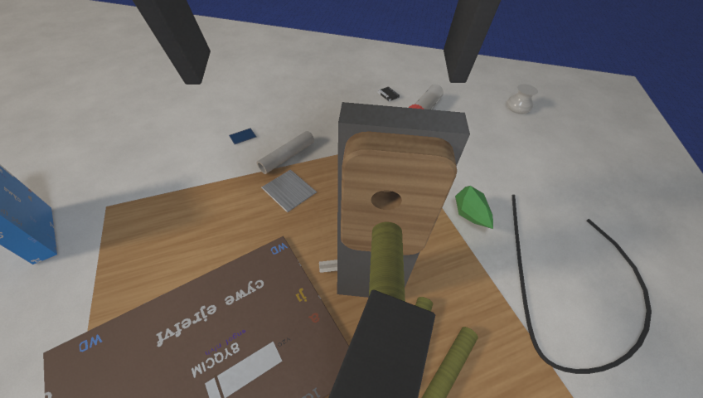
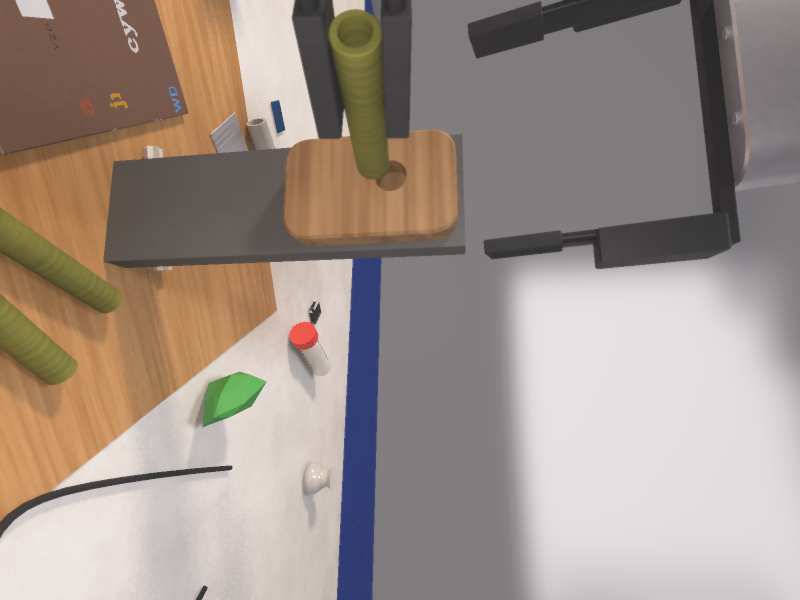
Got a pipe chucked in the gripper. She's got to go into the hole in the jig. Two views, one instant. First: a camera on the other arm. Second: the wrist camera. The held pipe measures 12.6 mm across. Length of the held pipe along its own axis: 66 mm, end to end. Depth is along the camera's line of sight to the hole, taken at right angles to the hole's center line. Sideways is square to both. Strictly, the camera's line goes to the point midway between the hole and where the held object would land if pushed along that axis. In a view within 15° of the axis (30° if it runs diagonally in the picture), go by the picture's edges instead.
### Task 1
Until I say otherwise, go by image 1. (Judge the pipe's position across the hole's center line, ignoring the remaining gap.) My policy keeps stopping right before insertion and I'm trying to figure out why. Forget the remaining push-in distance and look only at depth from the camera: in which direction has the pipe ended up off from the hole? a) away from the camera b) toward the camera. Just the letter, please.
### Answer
a
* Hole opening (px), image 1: x=386, y=200
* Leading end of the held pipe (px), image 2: x=373, y=164
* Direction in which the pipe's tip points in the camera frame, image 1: [0.09, -0.68, 0.73]
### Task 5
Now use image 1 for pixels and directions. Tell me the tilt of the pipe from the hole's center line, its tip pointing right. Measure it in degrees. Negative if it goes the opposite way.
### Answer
-1
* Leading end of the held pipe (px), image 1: x=387, y=232
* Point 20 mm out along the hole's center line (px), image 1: x=385, y=239
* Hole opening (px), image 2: x=390, y=175
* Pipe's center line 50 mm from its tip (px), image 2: x=361, y=77
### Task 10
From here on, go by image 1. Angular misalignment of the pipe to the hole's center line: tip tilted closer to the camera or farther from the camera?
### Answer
Farther
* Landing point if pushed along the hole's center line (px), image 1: x=387, y=207
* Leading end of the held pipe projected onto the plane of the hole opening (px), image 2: x=379, y=178
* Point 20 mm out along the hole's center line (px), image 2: x=381, y=152
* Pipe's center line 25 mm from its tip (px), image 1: x=386, y=284
